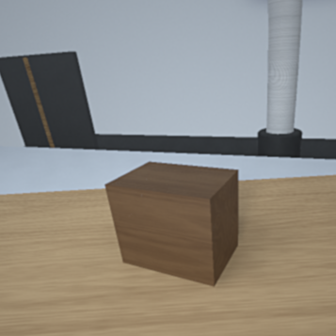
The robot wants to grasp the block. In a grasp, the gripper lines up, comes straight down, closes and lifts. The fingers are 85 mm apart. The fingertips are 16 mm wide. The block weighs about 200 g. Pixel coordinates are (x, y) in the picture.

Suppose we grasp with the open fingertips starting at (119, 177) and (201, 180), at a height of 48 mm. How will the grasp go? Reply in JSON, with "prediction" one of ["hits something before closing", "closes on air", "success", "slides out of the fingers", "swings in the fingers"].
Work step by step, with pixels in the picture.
Way in: clear.
Between the pads: nothing. They close 6 mm to the side of it.
Answer: {"prediction": "closes on air"}
